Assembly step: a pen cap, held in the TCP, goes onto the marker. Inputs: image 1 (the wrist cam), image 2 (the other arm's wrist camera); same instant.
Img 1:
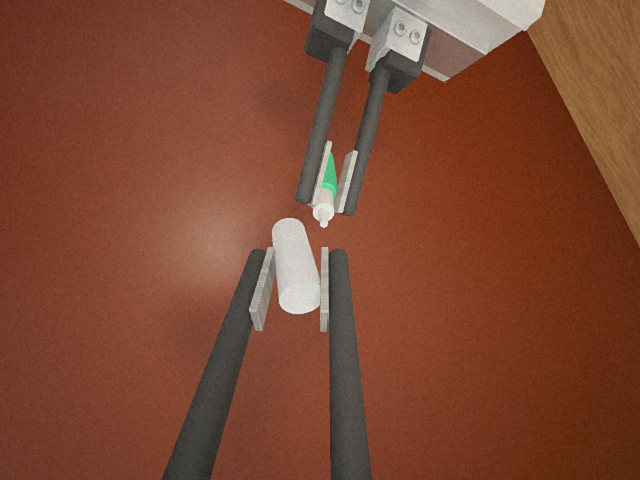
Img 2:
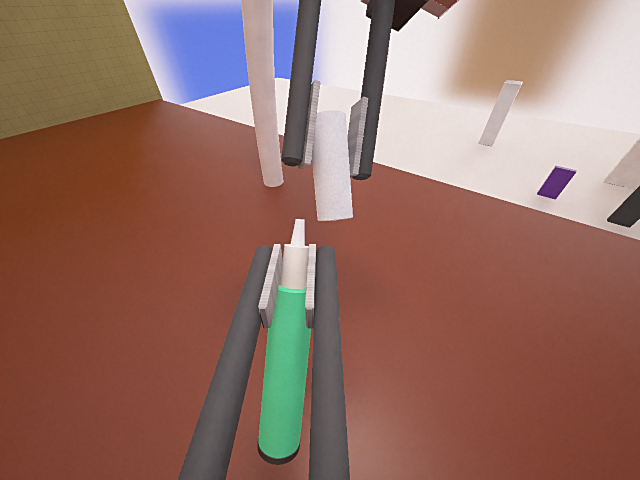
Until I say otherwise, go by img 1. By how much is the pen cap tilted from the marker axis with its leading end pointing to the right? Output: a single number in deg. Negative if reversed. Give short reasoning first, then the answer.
Leading end at (288, 231)
30 mm back along its center line: (298, 278)
If it were straight, that would be at (280, 280)
The difference has a component of 17.8 px to the right
At about 2.94 px/mm, that's 17.8 / 2.94 = 6.1 mm
Its tail end leans asin(6.1 / 30) = 12° that way, so its leading end points to the left
So: -12
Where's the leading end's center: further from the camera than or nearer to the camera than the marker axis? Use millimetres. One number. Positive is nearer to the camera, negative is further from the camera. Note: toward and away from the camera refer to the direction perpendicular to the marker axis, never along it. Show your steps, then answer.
Img 1: leading end at (288, 231), marker at (323, 224)
Img 2: leading end at (335, 219), marker at (300, 219)
Let g be the gap along the axis, d the offset away from img 1's camera, and s the offset to the right in img 1
s ≈ -15.2 mm
In img 1 it looks 2.8 mm out along the axis: 0.53 g + 0.84 d + 0.11 s = 2.8
In img 2 it looks 1.5 mm out along the axis: 1.0 g - 0.01 d = 1.5
Solving: g = 1.5 mm, d = 4.3 mm
So: -4.3
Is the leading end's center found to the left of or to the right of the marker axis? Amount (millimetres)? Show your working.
Leading end at (288, 231), marker at (323, 224)
Gap along the axis ≈ 1.5 mm
Pushed straight on, it lands at (288, 229)
Its miss has a component of 34.7 px to the left
Scale that way ≈ 2.29 px/mm
Offset = 34.7 / 2.29 = 15.2 mm
So: Left, 15.2 mm
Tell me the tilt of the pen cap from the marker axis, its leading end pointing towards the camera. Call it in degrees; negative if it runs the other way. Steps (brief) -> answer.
If it were straight, the pen cap would be seen about 34° from end-on
It's seen about 33° from end-on
Its tail end leans 34 - 33 = 1° nearer to the camera, so its leading end points further from the camera
So: -1
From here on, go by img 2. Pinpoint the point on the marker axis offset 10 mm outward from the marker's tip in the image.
(302, 192)
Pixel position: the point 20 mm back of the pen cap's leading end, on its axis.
(331, 168)
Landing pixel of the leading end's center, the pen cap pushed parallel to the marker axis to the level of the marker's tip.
(334, 222)
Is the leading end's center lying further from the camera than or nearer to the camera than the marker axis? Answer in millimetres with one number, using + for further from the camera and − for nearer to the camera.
7.9
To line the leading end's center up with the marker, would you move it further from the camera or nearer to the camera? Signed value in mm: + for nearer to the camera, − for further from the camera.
7.9
